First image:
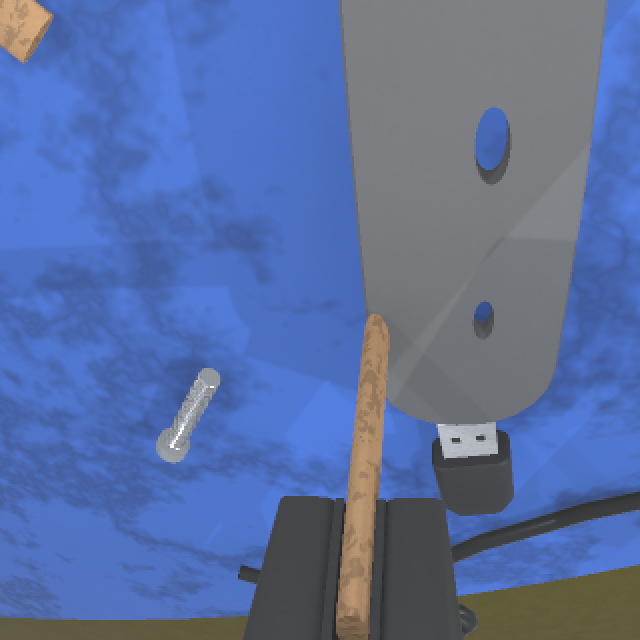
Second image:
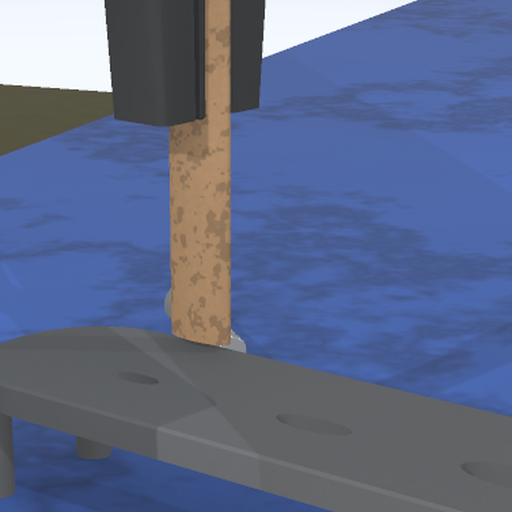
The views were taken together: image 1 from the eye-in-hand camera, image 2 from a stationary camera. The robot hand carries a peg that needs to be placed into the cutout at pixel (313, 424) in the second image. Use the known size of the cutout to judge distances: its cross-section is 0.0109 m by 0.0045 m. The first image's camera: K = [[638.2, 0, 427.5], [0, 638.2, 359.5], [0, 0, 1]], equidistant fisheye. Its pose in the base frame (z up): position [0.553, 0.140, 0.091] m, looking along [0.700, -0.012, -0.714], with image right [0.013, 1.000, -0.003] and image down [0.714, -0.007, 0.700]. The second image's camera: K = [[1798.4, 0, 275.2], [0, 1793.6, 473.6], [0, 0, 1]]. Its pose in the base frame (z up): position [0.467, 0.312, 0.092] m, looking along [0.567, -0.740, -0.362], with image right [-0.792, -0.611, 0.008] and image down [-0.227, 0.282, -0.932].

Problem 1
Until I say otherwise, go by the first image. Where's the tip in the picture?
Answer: [376, 338]
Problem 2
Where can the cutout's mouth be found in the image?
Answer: [492, 147]
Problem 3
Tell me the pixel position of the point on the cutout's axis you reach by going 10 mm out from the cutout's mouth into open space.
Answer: [500, 185]
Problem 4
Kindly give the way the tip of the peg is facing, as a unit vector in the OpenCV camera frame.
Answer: [0.00, -0.70, 0.71]
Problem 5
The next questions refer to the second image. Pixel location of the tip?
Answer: [200, 337]
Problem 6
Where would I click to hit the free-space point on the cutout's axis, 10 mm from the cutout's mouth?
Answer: [314, 345]
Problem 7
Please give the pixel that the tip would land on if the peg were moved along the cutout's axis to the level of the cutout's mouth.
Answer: [200, 345]
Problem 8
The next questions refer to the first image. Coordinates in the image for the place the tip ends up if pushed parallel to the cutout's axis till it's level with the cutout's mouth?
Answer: [377, 334]
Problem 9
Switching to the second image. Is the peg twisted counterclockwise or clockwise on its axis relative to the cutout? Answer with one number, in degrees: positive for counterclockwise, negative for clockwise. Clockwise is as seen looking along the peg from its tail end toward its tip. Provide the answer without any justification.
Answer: -1
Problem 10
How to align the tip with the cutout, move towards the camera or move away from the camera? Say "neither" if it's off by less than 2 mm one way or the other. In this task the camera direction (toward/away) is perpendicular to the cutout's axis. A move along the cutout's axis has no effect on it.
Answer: towards
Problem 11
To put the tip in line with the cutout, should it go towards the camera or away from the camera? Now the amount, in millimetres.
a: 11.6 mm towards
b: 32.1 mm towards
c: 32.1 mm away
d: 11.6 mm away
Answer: b
